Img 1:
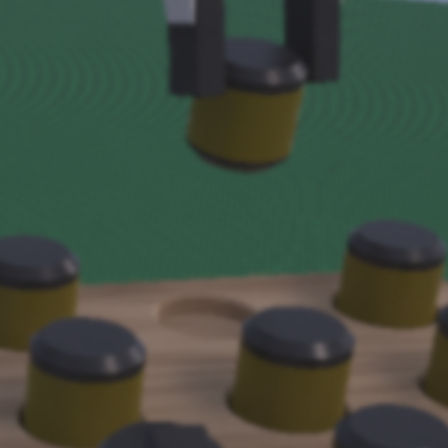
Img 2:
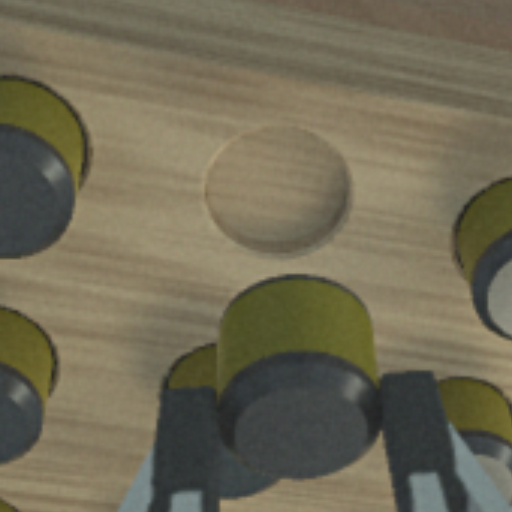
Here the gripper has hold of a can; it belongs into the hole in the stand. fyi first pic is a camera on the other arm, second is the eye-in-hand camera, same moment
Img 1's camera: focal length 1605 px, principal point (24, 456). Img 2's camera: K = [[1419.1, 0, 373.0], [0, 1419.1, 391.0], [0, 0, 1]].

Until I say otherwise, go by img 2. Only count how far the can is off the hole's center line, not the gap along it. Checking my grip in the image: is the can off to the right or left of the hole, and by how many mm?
Right, 1.2 mm

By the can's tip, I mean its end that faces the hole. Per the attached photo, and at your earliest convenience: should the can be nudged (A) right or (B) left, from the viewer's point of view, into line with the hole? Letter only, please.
B

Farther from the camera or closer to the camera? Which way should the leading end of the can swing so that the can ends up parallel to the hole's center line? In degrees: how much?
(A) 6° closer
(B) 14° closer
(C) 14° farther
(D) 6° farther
D

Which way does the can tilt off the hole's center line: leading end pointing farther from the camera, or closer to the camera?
closer

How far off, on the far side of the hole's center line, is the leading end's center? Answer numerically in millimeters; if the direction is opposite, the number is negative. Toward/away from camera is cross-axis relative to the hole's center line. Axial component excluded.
0.1

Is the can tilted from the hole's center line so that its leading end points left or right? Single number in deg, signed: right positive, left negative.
1
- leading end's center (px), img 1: (235, 154)
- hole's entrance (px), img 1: (210, 316)
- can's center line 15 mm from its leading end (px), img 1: (250, 80)
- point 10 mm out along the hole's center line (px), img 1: (215, 270)
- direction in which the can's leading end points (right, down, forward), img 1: [-0.10, 0.82, 0.57]
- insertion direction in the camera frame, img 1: [-0.06, 0.87, 0.48]
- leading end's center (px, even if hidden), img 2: (295, 324)
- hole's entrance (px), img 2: (277, 195)
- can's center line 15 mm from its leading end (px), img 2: (299, 403)
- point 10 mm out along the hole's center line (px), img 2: (279, 229)
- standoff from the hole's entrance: 34.1 mm
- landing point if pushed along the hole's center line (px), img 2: (285, 195)
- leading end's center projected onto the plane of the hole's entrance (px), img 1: (215, 315)
